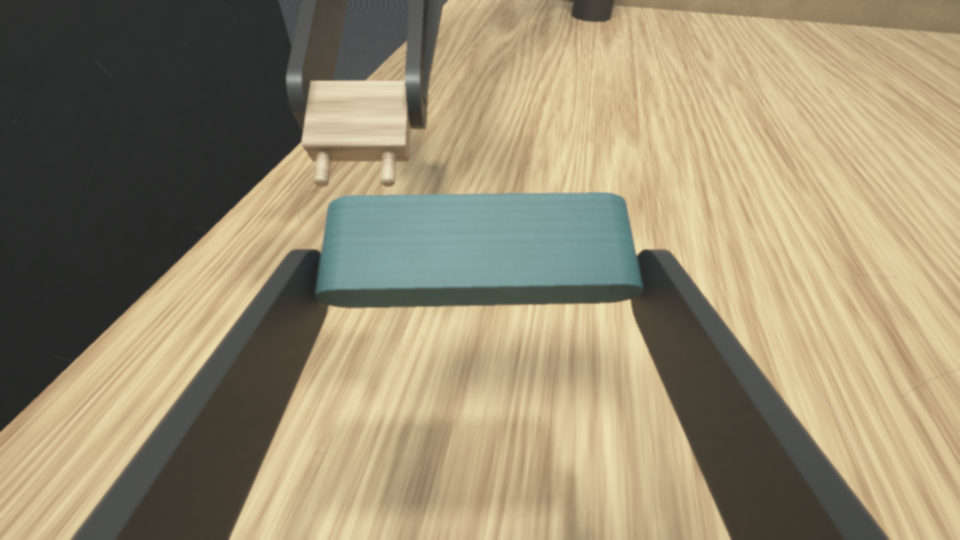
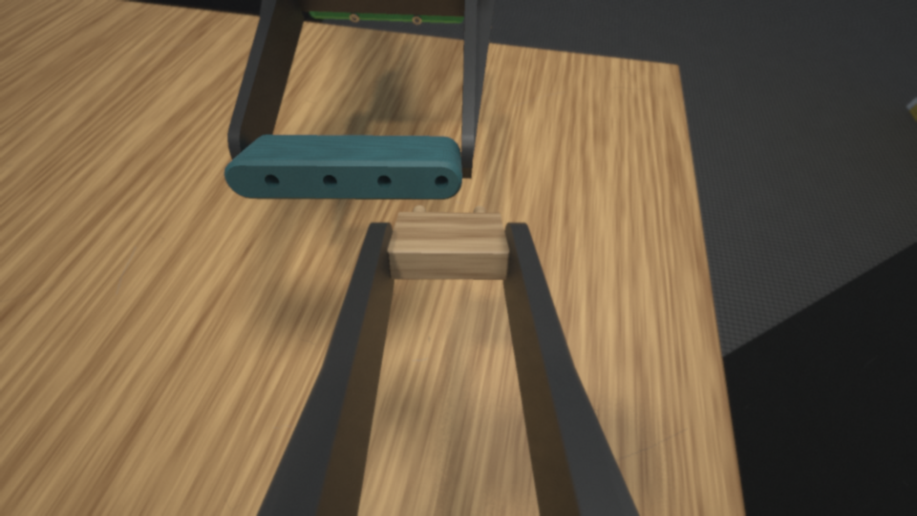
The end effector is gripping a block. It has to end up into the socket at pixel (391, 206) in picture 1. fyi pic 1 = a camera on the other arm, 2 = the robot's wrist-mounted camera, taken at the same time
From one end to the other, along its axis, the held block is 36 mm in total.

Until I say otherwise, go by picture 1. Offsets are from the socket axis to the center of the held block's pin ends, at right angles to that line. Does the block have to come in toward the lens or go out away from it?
in

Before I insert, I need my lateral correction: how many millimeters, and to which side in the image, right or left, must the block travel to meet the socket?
11.3 mm, right

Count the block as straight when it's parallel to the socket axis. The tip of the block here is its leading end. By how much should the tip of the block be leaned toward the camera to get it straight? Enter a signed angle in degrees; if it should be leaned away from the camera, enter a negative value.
5°
